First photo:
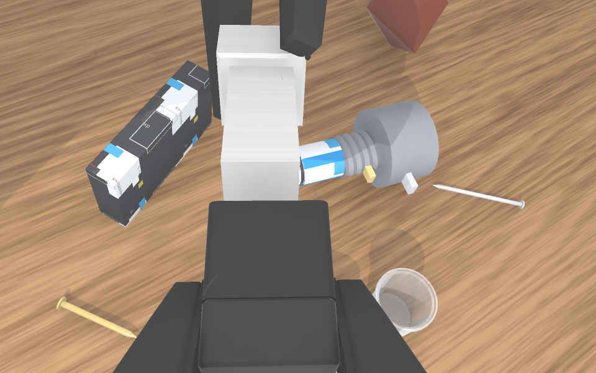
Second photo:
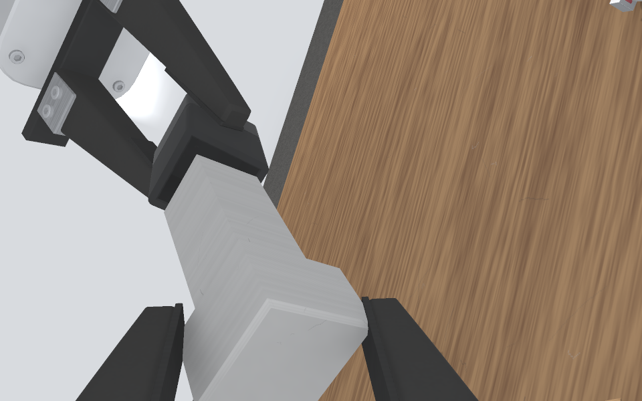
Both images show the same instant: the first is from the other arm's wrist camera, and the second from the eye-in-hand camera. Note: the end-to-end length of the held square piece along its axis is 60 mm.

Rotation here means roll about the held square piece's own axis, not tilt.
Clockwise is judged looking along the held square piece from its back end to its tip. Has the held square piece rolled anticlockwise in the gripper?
no
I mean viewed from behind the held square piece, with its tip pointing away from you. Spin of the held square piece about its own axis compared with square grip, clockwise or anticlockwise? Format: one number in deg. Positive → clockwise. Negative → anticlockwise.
33
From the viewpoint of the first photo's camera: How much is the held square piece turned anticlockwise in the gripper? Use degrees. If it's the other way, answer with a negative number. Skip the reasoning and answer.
33
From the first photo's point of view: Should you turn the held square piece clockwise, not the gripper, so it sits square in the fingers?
yes
